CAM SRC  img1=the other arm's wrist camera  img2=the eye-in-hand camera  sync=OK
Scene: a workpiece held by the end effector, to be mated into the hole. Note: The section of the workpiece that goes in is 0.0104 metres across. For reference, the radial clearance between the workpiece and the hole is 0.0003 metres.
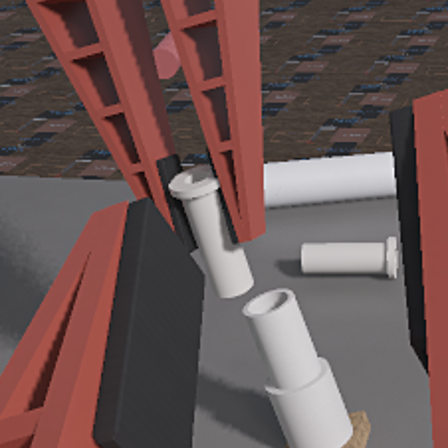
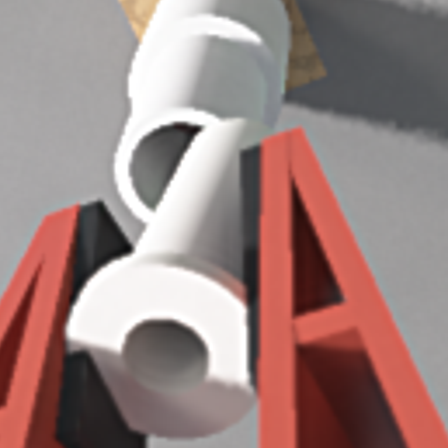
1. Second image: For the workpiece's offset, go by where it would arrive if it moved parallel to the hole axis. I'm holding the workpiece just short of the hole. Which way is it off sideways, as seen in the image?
Right.
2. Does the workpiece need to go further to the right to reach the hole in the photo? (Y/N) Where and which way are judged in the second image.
N
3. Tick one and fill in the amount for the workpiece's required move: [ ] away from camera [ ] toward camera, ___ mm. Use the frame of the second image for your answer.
Away from camera, 4.6 mm
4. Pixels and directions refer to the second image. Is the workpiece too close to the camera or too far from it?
Too close
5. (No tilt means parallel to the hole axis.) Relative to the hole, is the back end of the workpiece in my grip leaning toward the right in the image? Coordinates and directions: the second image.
No
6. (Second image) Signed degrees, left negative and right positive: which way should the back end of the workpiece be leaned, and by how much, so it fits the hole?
+6°
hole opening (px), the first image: (268, 302)
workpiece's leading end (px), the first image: (233, 287)
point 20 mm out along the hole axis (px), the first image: (241, 233)
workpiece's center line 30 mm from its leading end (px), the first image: (198, 181)
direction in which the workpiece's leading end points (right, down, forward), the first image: [0.24, 0.86, 0.45]
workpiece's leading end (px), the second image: (242, 172)
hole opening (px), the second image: (184, 173)
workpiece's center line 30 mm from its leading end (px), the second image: (169, 347)
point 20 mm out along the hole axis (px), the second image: (156, 276)
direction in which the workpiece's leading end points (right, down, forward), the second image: [0.17, -0.49, 0.86]
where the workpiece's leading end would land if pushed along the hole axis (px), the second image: (247, 143)
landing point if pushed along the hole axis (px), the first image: (242, 308)
